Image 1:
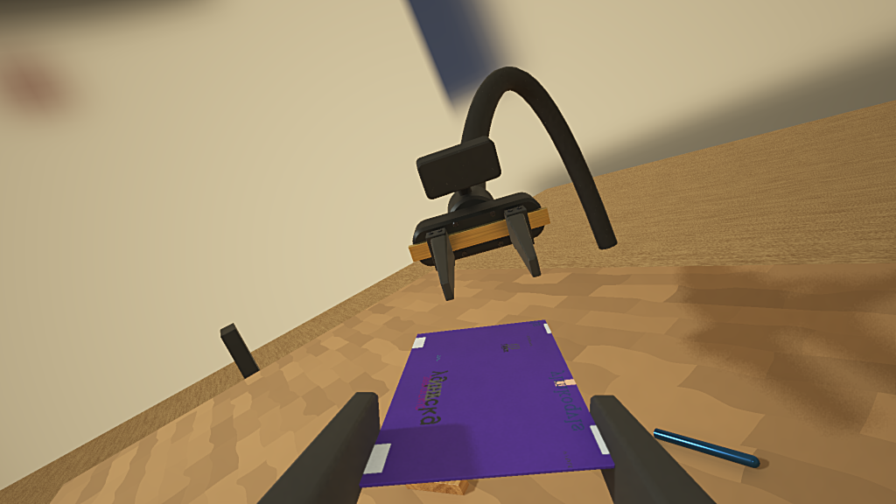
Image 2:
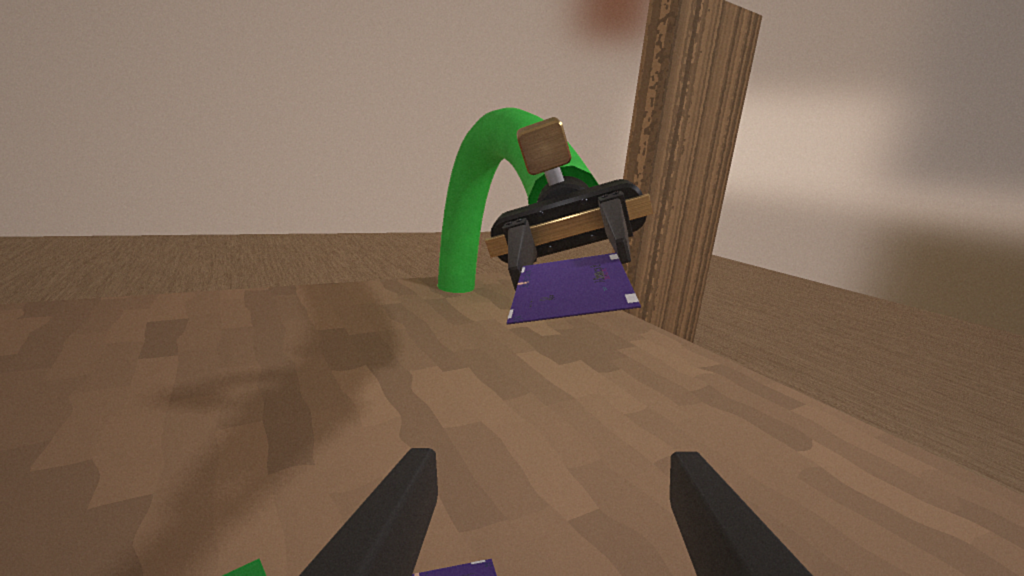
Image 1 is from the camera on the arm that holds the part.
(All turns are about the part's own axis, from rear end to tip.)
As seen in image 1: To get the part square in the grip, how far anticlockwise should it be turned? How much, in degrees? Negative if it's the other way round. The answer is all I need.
-6.7
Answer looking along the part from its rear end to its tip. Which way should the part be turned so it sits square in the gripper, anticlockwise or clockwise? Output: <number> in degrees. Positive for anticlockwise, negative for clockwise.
-6.7
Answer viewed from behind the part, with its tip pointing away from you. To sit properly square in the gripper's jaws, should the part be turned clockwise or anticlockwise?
Clockwise
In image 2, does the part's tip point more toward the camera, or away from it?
Toward
